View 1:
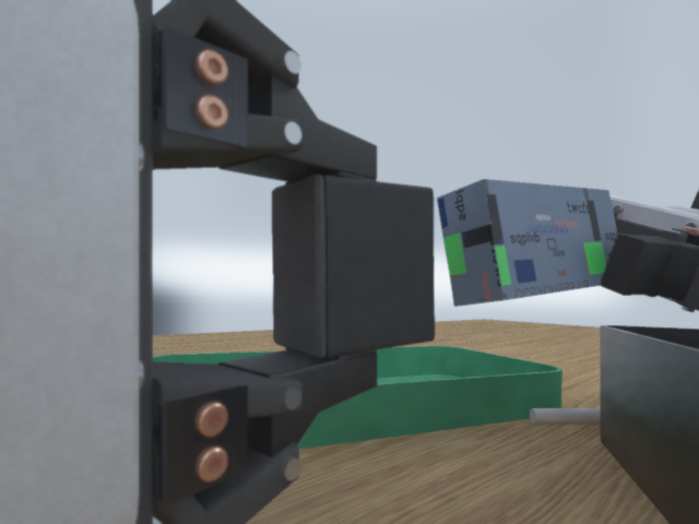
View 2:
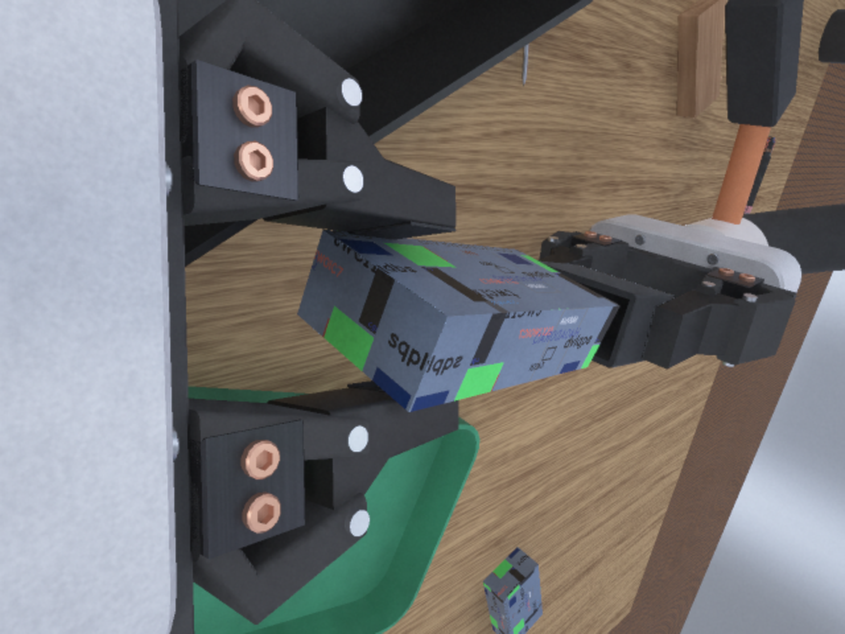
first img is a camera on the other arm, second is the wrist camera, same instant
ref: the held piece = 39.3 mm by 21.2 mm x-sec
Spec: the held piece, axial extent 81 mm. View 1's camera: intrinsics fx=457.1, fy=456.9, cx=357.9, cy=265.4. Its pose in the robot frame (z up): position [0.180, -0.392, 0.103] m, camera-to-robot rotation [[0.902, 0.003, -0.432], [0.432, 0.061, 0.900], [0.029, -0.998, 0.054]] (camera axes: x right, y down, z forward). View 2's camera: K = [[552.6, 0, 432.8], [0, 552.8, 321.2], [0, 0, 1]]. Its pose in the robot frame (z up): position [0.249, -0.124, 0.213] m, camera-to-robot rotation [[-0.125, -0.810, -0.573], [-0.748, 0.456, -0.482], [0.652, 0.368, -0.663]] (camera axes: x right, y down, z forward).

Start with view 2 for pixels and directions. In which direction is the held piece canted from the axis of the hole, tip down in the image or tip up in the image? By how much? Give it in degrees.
1° up
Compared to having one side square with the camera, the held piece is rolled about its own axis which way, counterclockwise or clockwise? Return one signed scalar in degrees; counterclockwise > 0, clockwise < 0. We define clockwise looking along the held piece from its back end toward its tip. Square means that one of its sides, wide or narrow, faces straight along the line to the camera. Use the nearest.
-31
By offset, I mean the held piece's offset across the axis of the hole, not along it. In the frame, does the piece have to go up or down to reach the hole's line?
It has to go down in the frame.
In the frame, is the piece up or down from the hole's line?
It's up from the line in the frame.
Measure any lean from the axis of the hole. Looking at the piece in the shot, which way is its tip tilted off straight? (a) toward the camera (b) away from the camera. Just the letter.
b
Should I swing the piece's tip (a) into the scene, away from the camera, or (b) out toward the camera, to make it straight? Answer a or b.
b
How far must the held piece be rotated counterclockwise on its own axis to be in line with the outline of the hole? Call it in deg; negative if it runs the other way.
+10
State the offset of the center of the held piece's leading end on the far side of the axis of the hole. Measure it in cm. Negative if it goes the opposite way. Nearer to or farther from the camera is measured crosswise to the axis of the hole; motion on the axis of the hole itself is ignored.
-0.70
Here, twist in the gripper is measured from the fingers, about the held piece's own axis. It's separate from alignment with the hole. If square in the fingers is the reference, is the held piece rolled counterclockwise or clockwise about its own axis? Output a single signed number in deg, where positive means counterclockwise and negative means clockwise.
-29
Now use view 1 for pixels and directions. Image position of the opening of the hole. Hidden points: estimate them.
(404, 264)
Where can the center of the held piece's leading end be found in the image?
(467, 245)
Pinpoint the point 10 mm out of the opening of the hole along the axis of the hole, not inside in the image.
(428, 263)
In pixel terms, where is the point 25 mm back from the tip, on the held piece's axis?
(513, 243)
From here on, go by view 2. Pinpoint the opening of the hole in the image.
(567, 311)
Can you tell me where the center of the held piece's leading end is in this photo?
(551, 305)
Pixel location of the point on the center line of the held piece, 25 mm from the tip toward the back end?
(508, 308)
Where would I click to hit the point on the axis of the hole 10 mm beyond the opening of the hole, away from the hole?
(553, 311)
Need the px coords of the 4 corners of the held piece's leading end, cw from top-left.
(517, 249), (620, 305), (587, 367), (492, 306)
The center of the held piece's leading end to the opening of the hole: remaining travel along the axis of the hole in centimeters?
2.41 cm
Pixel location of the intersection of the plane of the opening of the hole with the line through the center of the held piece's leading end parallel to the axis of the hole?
(585, 305)
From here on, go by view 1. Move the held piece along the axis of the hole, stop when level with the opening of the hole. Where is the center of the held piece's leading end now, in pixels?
(413, 244)
